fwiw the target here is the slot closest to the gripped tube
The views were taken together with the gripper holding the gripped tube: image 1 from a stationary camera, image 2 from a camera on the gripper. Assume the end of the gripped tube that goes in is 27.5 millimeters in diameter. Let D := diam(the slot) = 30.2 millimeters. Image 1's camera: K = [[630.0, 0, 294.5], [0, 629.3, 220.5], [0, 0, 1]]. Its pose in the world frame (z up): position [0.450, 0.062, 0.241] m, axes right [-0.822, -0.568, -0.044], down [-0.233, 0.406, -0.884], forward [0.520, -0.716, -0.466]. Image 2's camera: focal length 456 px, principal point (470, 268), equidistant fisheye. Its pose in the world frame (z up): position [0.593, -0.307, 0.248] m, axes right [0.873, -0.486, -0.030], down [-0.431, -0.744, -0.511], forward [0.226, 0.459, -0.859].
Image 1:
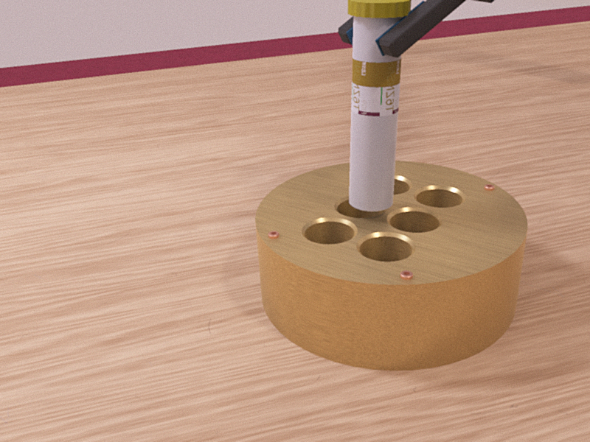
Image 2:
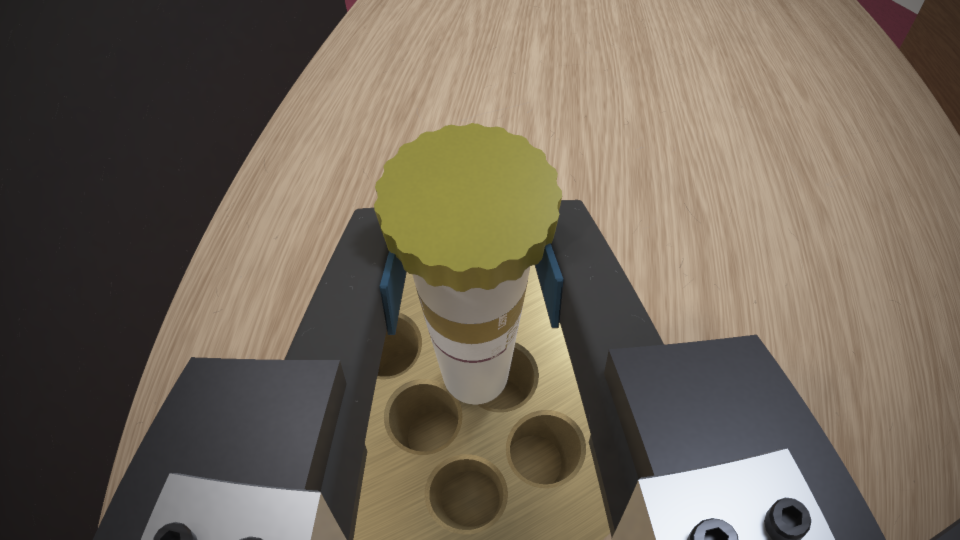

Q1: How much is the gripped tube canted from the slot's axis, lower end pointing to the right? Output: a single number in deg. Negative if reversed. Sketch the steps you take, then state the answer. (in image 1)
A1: Lower end at (370, 203)
50 mm back along its center line: (374, 126)
If it were straight, that would be at (371, 127)
The difference has a component of 2.2 px to the right
At about 1.7 px/mm, that's 2.2 / 1.7 = 1.3 mm
Its tail end leans asin(1.3 / 50) = 1° that way, so its lower end points to the left
Answer: -1
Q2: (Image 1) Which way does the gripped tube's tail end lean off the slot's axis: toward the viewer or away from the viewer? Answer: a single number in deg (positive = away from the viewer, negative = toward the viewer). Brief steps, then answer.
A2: Lower end at (370, 203)
50 mm back along its center line: (374, 126)
If it were straight, that would be at (371, 127)
The difference has a component of 0.8 px away from the viewer
At about 0.57 px/mm, that's 0.8 / 0.57 = 1.4 mm
Its tail end leans asin(1.4 / 50) = 2° that way, so its lower end points toward the viewer
Answer: 2
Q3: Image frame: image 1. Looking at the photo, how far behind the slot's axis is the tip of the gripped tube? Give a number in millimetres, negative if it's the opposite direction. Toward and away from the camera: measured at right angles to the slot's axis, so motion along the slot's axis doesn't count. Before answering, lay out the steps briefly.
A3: Image 1: lower end at (370, 203), slot at (360, 205)
Image 2: lower end at (475, 373), slot at (500, 374)
Let g be the gap along the axis, d the offset away from image 1's camera, and s the offset to the right in image 1
s ≈ 6.6 mm
In image 1 it looks 1.8 mm out along the axis: 0.89 g + 0.45 d = 1.8
In image 2 it looks -10.5 mm across the axis (right is positive): 0.9 d - 0.43 s = -10.5
Solving: g = 6.3 mm, d = -8.5 mm
Answer: -8.5
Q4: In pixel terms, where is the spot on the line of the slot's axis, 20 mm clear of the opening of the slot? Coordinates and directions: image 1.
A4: (360, 177)
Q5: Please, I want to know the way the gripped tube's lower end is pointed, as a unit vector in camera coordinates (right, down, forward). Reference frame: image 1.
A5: [0.02, 0.90, 0.44]
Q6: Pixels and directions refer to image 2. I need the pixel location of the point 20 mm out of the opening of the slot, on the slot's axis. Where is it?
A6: (501, 359)
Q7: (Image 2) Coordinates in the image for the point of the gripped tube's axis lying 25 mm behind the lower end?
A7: (474, 355)
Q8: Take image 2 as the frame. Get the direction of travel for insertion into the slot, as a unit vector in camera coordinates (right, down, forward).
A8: [0.03, 0.51, 0.86]
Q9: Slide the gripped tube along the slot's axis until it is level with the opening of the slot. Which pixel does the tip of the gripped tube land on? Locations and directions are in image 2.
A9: (475, 377)
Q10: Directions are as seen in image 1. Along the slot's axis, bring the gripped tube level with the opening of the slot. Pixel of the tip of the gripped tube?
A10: (370, 211)
